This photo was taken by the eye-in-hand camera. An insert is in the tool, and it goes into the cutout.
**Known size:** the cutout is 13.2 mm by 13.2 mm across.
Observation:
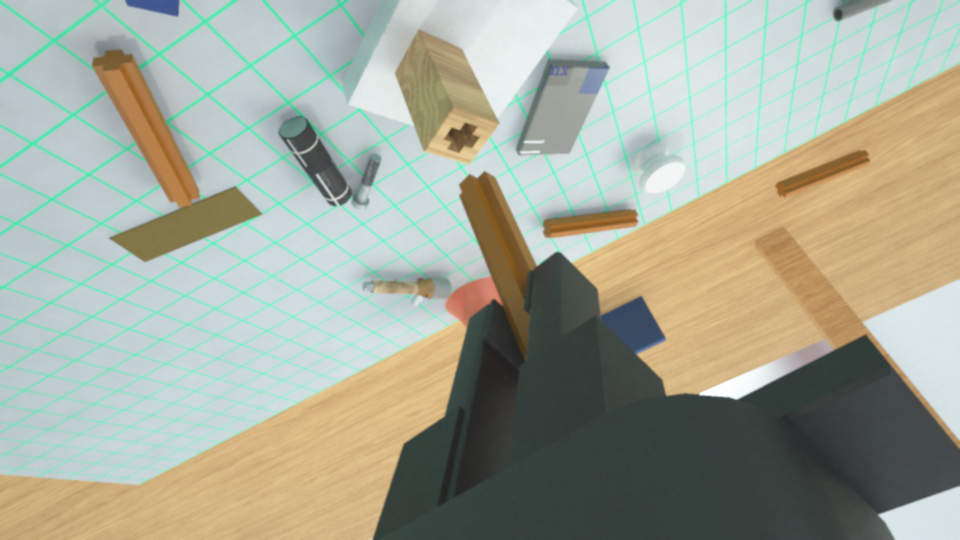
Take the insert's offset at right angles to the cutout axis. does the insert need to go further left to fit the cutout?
no
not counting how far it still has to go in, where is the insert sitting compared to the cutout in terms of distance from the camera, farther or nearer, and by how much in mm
nearer, 2.4 mm
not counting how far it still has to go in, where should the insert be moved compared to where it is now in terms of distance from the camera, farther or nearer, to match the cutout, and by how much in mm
farther, 2.4 mm
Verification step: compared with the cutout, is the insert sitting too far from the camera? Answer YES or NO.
NO
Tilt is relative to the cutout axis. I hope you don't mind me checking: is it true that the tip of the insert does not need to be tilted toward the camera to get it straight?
No
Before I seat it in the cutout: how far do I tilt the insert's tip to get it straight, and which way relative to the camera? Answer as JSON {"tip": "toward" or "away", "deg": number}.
{"tip": "toward", "deg": 2.1}
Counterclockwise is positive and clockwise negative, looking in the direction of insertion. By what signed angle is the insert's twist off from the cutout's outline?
-12.1°
